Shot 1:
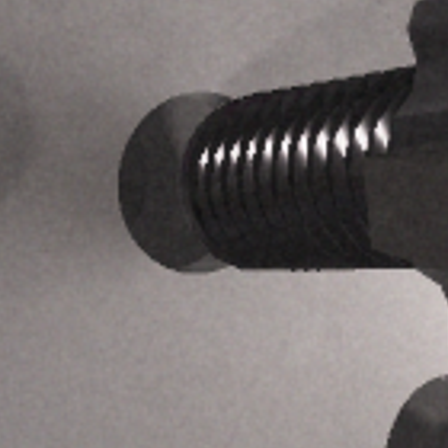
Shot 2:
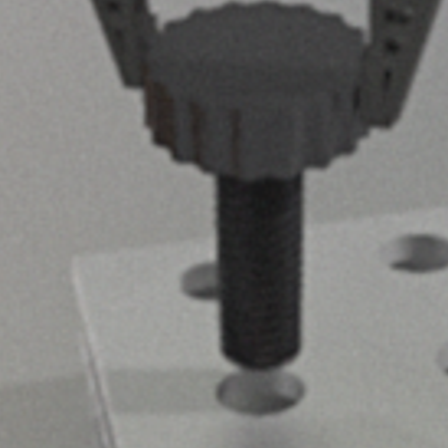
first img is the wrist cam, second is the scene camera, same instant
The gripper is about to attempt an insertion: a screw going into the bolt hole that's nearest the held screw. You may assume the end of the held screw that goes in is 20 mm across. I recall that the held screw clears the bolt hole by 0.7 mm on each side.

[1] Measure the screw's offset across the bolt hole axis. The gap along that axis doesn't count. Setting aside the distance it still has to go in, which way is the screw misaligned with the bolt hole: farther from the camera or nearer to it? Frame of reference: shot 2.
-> Nearer
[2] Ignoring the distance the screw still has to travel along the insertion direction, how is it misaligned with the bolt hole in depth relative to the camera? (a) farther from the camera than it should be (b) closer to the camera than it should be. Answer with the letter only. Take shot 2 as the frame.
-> b
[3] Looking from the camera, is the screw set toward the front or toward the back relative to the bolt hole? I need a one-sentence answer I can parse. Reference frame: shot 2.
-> It is set toward the front.
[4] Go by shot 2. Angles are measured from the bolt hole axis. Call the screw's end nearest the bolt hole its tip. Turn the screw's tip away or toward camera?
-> toward
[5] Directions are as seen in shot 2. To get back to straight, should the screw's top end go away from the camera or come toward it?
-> Away
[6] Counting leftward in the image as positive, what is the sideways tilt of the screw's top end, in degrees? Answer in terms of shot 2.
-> -2°
